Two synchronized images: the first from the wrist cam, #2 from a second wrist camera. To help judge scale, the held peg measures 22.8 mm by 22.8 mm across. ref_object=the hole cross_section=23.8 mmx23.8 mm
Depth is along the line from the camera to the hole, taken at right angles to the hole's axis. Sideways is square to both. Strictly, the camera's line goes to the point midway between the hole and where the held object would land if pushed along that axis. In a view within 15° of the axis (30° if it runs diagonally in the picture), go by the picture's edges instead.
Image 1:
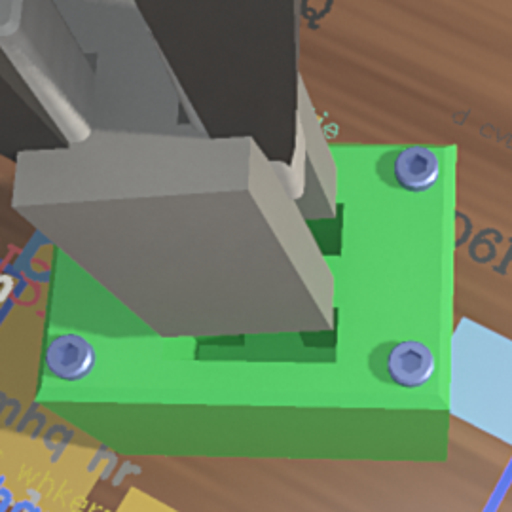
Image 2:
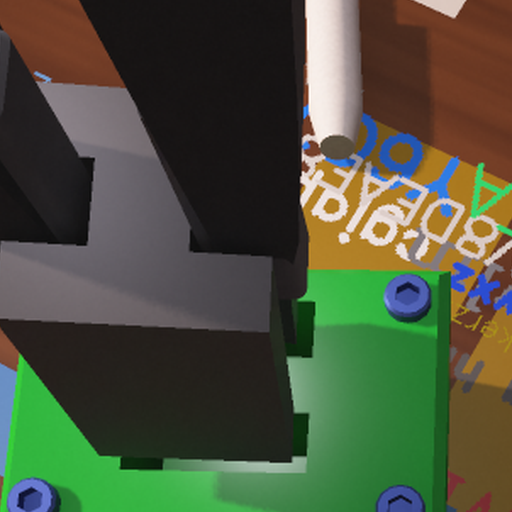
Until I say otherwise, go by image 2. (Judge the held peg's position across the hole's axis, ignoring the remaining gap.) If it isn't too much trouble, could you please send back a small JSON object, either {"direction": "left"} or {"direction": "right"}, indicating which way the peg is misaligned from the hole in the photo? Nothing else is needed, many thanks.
{"direction": "left"}

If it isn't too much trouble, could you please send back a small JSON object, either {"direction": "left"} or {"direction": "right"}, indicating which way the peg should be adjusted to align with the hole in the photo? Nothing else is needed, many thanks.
{"direction": "right"}

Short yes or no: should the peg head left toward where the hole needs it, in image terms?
No

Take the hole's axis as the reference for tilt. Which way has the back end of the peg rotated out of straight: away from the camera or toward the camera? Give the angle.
Toward the camera, 4°

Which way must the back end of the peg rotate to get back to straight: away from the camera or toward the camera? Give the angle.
Away from the camera, 4°

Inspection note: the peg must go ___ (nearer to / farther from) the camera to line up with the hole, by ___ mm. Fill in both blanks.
Farther from, 1 mm

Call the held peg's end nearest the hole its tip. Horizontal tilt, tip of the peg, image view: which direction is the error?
Left
